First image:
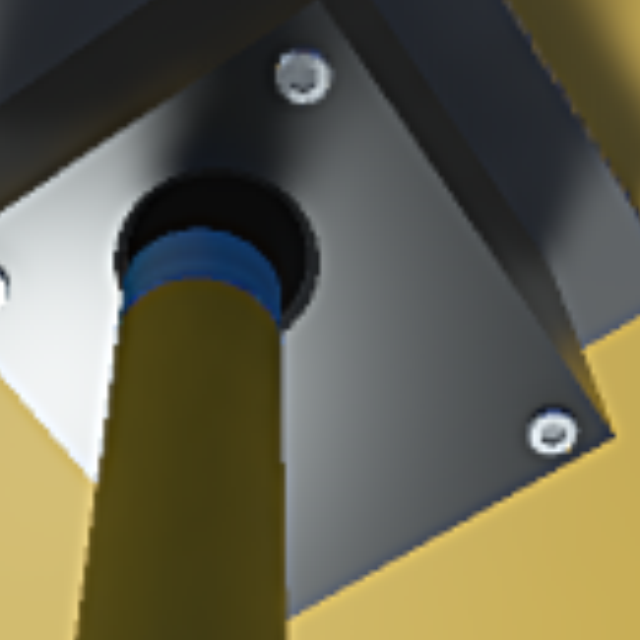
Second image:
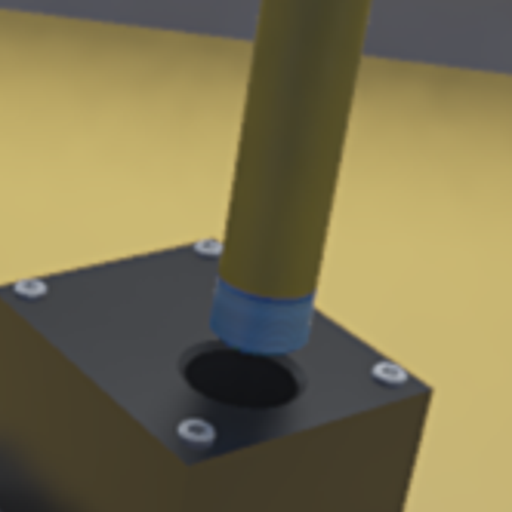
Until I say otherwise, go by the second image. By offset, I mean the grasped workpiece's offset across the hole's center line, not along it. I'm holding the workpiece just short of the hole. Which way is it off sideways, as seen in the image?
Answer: Right.
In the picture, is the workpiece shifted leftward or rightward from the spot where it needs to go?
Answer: It's shifted rightward.
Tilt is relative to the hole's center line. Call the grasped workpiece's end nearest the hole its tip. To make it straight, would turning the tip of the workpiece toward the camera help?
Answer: No
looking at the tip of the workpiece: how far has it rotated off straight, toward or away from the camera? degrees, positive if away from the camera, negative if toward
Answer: -4.8°
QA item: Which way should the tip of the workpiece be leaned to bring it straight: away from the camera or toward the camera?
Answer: The tip should be leaned 4.8° away from the camera.
